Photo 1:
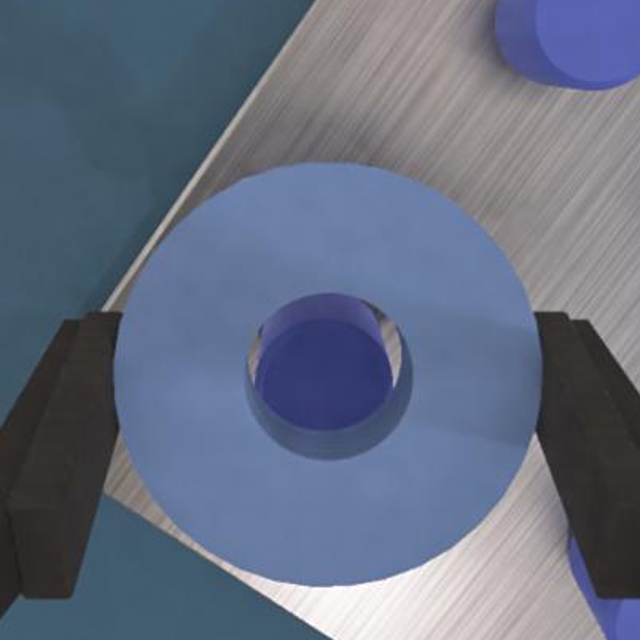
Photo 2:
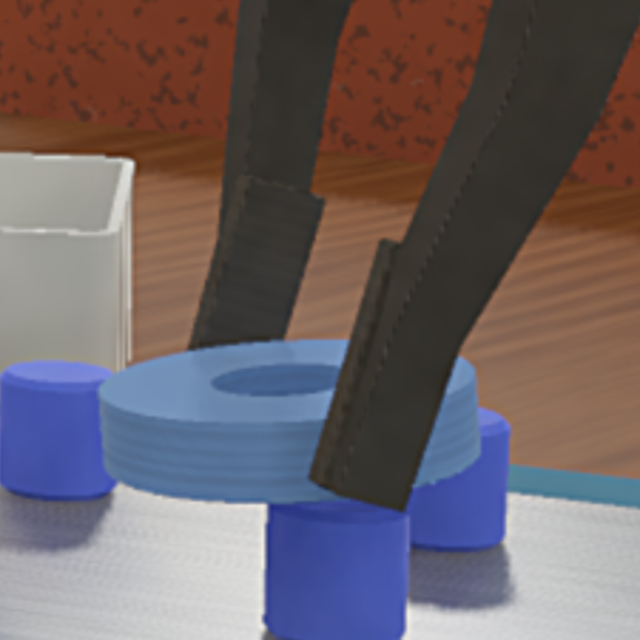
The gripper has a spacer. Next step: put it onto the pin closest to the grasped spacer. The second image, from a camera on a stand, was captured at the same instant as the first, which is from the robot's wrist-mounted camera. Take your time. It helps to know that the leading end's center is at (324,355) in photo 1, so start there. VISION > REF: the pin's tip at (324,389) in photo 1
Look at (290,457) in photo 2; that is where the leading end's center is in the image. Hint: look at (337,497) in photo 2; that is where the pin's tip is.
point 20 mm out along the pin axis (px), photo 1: (328,448)
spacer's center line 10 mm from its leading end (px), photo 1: (328,373)
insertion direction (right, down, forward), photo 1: [0.00, -0.15, 0.99]
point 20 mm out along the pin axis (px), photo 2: (342,367)
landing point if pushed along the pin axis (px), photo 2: (289,499)
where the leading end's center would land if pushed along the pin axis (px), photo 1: (323,340)
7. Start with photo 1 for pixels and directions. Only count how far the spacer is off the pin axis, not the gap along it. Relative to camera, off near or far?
Near
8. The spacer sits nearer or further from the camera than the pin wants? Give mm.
Nearer, 8 mm.
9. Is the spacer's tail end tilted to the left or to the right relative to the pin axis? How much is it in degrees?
1° right
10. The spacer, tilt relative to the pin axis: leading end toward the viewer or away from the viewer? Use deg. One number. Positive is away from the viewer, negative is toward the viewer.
+6
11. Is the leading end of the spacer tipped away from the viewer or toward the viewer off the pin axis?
away
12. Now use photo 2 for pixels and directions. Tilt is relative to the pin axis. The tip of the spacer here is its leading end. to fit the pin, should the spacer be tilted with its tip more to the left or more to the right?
left
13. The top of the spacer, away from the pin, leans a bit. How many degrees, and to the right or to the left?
6° to the left
